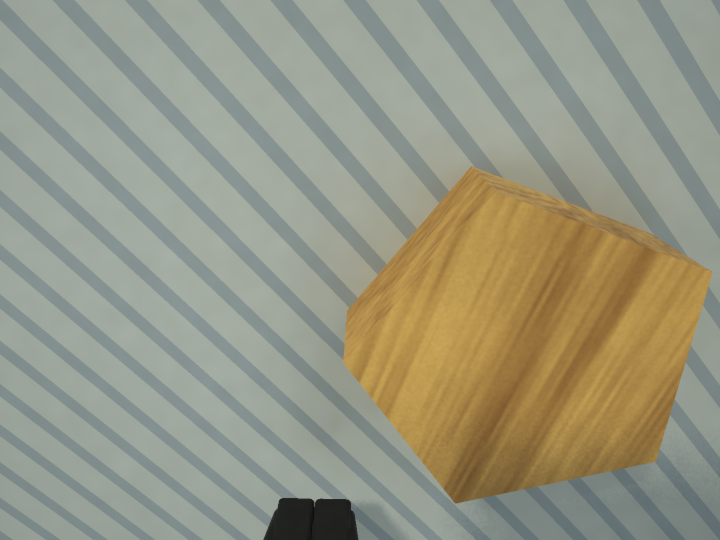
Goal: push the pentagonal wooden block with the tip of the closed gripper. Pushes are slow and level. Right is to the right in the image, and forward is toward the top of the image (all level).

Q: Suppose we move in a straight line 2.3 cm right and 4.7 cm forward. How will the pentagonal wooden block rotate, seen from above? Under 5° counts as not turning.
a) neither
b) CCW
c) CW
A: c

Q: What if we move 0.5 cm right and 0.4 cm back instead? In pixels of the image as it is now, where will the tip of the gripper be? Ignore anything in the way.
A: (336, 527)
